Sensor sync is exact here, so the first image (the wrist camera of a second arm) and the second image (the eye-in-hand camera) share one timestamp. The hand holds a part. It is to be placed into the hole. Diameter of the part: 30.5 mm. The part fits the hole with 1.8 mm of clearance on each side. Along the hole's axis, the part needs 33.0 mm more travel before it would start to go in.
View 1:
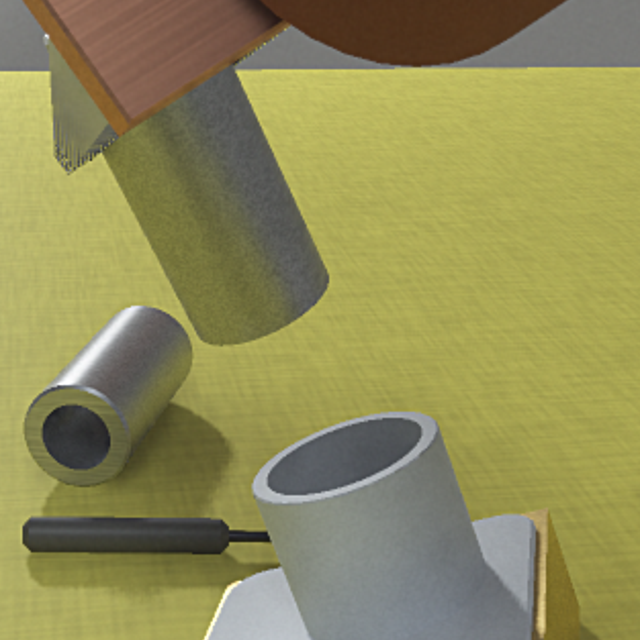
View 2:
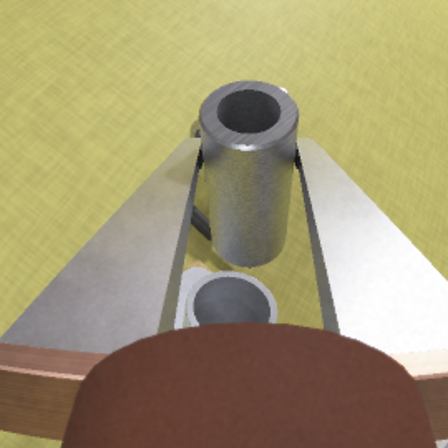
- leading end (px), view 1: [262, 303]
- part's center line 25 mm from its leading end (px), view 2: [248, 198]
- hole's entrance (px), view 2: [232, 308]
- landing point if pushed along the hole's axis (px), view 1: [314, 441]
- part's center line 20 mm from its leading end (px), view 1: [223, 222]
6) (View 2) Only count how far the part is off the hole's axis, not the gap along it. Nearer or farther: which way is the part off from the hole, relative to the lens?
Farther
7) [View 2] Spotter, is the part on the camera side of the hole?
No
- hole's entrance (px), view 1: [343, 455]
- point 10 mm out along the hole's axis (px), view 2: [235, 295]
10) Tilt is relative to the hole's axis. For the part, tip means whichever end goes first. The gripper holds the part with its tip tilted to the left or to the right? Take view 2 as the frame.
The tip is tilted to the right.
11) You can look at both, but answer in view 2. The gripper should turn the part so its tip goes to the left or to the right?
So the tip goes to the left.
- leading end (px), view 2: [248, 234]
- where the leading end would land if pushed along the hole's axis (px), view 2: [236, 280]
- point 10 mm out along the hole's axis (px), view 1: [328, 412]
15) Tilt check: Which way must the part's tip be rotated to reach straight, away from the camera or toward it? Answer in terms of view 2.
The tip must be rotated 10° toward the camera.
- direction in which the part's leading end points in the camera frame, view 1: [0.38, 0.79, 0.48]
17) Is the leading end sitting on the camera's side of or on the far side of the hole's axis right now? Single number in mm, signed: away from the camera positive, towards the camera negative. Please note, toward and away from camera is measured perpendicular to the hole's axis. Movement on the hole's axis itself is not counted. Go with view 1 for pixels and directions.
14.4
